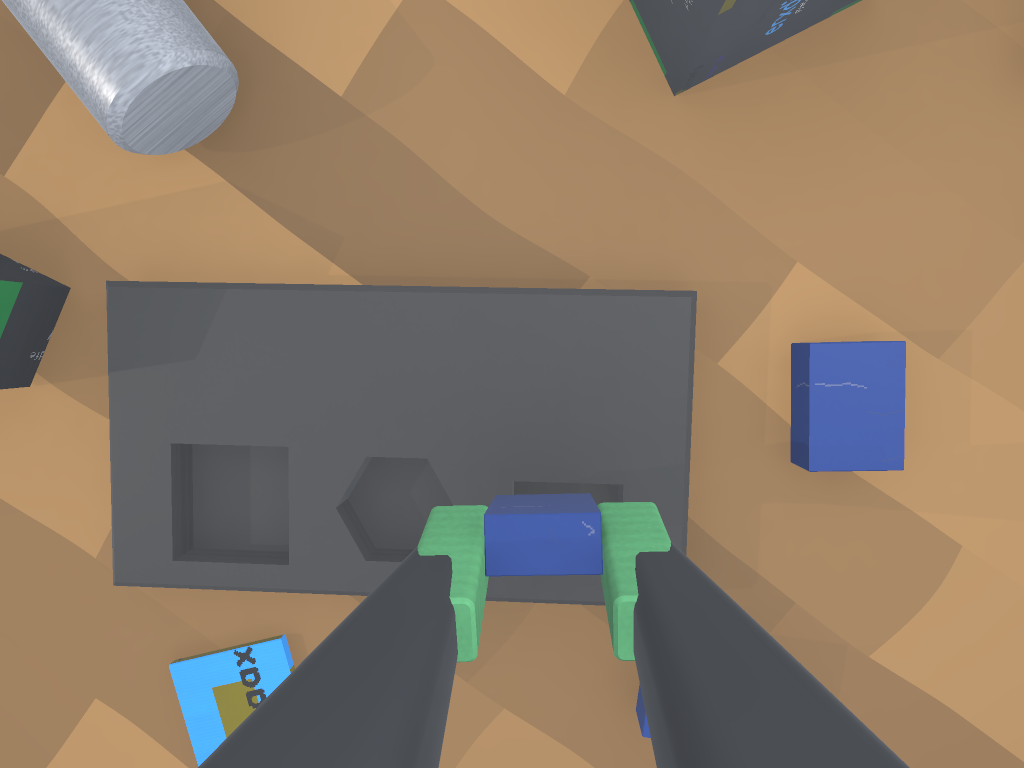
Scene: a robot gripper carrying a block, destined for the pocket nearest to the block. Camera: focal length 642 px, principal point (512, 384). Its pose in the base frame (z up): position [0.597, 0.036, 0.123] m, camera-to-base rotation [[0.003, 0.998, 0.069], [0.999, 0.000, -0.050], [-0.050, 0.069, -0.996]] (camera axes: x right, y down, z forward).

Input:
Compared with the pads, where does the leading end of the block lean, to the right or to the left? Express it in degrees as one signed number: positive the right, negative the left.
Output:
0

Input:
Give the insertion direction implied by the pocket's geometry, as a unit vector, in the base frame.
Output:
[0.00, 0.00, -1.00]

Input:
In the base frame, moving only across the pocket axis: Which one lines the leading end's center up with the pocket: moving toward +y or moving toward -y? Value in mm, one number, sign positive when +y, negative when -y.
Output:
4.2

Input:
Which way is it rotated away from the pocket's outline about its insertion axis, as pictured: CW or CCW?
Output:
CCW

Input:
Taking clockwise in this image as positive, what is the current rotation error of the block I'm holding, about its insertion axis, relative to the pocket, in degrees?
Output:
-3°

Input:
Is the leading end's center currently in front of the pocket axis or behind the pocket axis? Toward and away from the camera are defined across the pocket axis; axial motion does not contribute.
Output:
in front

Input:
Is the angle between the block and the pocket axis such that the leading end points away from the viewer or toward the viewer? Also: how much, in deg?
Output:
7° away

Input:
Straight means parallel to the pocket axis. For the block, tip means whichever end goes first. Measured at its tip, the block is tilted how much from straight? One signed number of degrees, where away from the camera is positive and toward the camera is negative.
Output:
+7°

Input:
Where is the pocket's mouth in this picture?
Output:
(566, 515)

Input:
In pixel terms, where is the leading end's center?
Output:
(543, 518)

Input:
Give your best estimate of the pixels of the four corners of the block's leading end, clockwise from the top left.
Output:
(496, 495), (589, 493), (591, 542), (497, 544)

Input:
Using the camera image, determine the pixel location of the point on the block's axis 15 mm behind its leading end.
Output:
(543, 534)

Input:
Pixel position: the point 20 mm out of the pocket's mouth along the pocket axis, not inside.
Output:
(571, 552)

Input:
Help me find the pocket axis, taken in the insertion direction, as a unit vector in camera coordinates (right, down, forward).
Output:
[0.05, -0.07, 1.00]

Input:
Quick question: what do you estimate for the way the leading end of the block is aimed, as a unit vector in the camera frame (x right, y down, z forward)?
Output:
[0.05, 0.05, 1.00]

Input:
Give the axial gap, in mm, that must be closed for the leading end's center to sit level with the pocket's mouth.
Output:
4.2 mm

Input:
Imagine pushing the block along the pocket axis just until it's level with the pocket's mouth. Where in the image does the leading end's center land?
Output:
(543, 512)

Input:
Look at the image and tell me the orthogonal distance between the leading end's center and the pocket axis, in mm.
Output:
4.2
